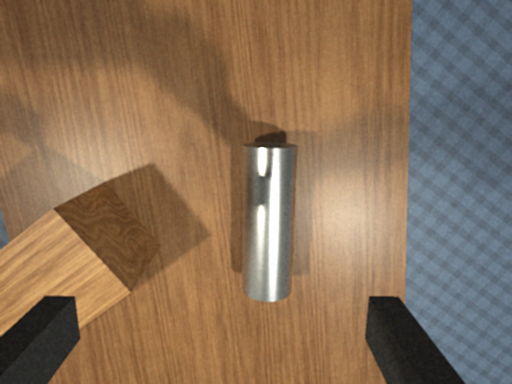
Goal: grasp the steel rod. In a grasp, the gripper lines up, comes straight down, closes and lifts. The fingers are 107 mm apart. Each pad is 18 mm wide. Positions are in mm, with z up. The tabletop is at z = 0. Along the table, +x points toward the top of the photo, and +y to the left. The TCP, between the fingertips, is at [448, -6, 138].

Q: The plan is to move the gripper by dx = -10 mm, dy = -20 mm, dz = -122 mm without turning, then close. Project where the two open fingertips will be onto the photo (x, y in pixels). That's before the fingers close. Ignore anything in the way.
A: [190, 228] and [338, 228]

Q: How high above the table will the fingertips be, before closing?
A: 16 mm

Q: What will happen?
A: It's held firmly, and lifts cleanly.

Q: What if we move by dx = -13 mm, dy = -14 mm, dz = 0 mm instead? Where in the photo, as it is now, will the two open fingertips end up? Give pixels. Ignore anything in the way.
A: [121, 344] and [399, 344]

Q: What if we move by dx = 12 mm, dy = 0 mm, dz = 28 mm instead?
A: [28, 334] and [398, 334]

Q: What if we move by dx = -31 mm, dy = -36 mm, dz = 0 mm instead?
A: [180, 382] and [448, 382]

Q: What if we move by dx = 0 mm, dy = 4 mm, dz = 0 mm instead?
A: [68, 314] and [353, 315]
